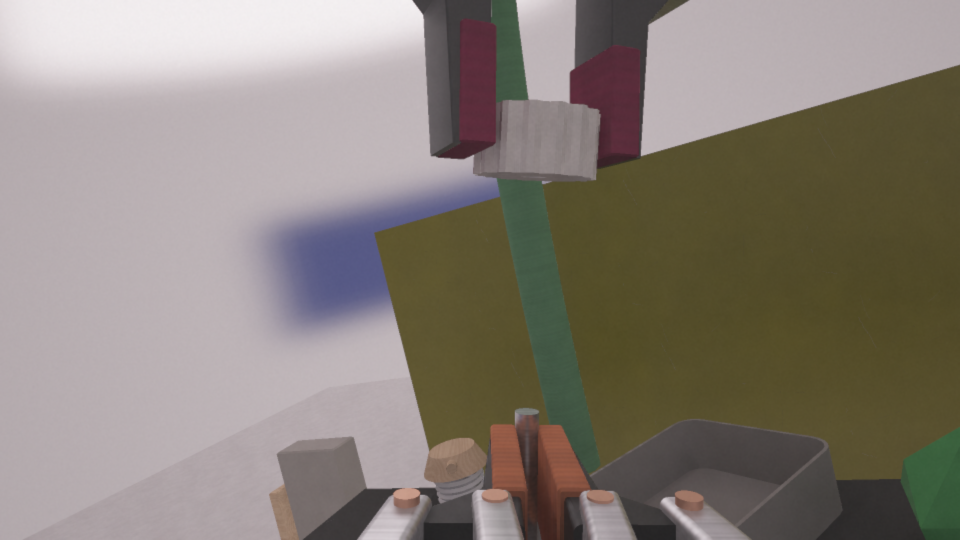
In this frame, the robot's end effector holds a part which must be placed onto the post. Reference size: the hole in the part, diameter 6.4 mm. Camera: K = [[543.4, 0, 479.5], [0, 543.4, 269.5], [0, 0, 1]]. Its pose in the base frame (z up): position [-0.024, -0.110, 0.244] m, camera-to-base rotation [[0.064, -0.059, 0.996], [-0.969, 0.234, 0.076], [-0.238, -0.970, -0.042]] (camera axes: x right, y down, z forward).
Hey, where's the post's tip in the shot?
(526,411)
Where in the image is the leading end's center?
(533,177)
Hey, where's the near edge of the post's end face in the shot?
(526,414)
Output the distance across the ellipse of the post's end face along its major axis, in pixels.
24 px
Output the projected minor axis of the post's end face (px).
7 px
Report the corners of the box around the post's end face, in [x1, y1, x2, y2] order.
[515, 408, 538, 414]
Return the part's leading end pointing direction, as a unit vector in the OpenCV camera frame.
[-0.05, 0.99, 0.11]
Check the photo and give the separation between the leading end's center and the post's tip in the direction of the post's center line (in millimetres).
59 mm
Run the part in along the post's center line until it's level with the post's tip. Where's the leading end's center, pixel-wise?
(531,410)
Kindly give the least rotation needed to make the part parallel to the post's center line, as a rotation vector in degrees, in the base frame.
[-3, 4, 1]
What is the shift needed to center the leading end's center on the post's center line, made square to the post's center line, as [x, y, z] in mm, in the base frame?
[-1.2, 1.2, 0.3]
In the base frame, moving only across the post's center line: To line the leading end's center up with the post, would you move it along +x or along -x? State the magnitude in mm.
-x, 1 mm
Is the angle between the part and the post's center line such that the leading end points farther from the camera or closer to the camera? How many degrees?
farther, 4.4°
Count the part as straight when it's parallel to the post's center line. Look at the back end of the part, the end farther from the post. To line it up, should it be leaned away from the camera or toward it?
Away
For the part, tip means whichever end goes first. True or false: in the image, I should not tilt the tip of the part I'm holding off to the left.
True
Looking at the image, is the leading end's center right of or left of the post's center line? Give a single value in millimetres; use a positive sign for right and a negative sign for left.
1
